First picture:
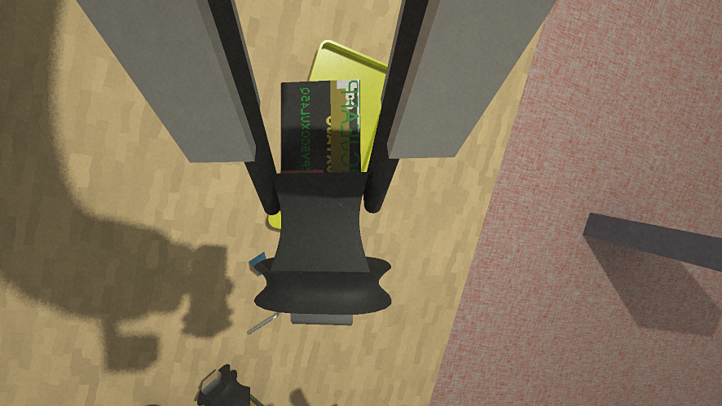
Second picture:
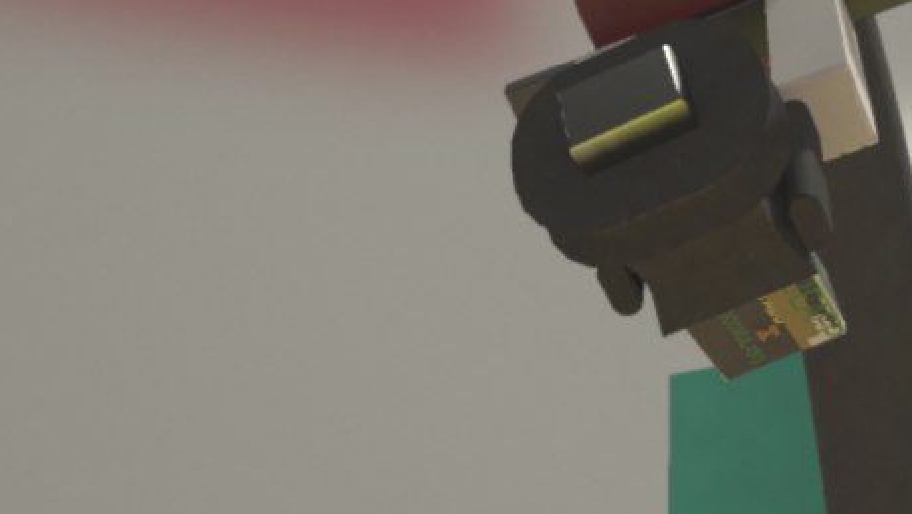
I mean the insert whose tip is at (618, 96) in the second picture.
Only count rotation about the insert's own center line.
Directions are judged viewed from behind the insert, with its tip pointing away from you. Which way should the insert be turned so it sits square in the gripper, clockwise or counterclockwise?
Counterclockwise

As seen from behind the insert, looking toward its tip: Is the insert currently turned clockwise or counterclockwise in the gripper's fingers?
Clockwise

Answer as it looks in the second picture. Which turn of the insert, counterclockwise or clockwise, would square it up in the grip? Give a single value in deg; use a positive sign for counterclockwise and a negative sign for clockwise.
-4
